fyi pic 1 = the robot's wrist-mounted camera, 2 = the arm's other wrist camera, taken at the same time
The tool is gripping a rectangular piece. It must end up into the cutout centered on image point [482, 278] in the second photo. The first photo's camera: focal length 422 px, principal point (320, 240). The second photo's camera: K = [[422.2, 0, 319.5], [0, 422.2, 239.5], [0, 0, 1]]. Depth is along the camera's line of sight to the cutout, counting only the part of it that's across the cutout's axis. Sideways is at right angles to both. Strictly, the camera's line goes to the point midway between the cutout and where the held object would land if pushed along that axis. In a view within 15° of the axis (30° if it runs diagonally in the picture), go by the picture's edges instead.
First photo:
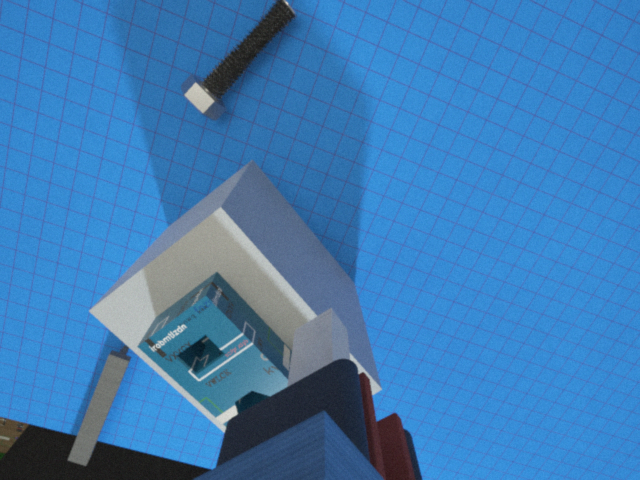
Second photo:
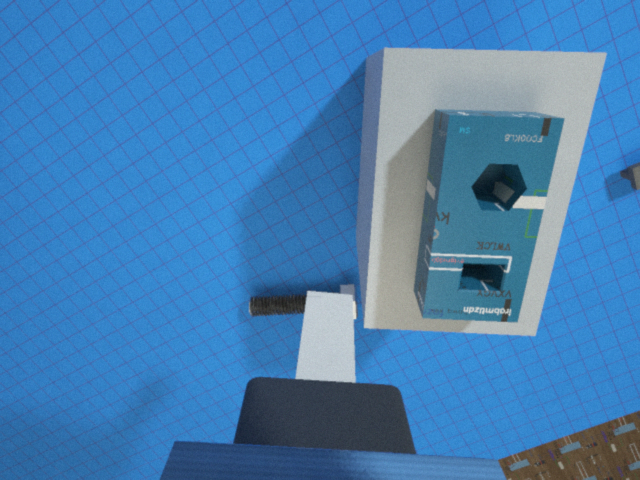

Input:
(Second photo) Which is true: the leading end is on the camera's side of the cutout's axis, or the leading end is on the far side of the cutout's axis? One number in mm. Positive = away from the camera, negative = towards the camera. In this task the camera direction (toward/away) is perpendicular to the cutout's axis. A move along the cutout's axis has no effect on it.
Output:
-19.2
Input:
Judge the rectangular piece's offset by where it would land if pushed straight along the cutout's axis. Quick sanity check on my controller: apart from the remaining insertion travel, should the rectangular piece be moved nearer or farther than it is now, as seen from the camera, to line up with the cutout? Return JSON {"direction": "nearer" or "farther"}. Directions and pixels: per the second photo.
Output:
{"direction": "farther"}
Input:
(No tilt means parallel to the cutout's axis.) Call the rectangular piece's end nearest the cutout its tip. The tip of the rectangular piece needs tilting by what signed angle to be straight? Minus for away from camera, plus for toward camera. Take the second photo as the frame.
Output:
-4°
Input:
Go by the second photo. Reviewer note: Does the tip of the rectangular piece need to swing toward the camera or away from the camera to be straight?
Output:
The tip needs to swing 4° away from the camera.
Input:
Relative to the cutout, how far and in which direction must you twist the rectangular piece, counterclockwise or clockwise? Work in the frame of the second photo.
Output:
Twist it 3° counterclockwise.
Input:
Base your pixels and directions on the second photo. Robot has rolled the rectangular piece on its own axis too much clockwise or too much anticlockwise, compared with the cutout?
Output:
clockwise
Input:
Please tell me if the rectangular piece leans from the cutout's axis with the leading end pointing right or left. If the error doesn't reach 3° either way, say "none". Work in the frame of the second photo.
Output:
none
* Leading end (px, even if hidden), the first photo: (321, 328)
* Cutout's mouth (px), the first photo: (200, 355)
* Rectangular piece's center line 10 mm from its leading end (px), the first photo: (320, 350)
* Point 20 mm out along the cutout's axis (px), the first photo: (182, 400)
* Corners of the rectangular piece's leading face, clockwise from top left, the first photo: (298, 329), (330, 309), (343, 327), (312, 347)
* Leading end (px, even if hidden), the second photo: (328, 303)
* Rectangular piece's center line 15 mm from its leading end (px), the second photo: (326, 346)
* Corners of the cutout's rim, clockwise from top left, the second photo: (463, 264), (505, 265), (500, 291), (459, 290)
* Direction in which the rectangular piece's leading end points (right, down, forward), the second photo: [0.05, -0.45, 0.89]
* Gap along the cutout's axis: 23.8 mm
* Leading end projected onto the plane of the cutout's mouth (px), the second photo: (331, 261)
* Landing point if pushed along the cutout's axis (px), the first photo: (317, 284)
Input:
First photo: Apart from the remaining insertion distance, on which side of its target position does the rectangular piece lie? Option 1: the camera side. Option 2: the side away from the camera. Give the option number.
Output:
1
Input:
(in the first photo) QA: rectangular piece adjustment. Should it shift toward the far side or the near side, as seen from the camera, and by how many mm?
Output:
Far side, 30.9 mm
